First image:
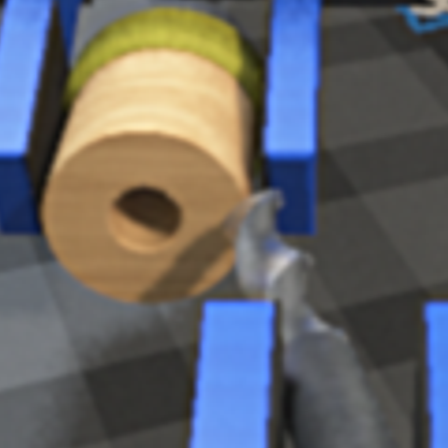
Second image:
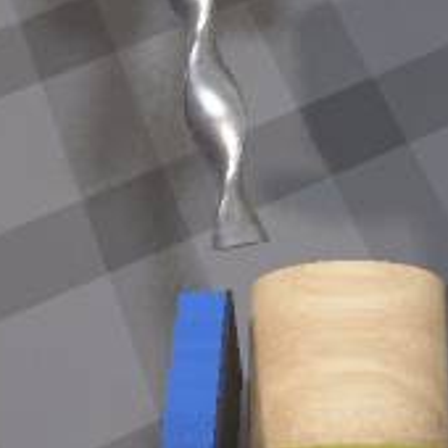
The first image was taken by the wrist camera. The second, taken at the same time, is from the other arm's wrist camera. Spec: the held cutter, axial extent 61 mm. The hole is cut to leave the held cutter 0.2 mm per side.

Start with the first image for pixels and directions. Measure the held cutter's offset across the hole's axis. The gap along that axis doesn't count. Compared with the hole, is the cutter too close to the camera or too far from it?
Too close
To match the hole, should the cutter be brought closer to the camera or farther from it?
Farther
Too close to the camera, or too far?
Too close.
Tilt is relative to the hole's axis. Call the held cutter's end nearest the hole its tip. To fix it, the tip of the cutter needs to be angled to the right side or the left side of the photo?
It needs to be angled to the right side.
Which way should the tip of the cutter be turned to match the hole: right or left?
Right
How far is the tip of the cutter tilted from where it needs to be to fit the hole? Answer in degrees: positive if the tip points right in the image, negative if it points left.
-9°
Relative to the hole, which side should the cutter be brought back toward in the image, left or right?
Left
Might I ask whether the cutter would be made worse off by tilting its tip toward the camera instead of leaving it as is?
No
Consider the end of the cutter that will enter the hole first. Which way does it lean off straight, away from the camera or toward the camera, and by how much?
Away from the camera, 15°
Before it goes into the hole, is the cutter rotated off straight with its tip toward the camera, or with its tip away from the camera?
It's rotated with its tip away from the camera.
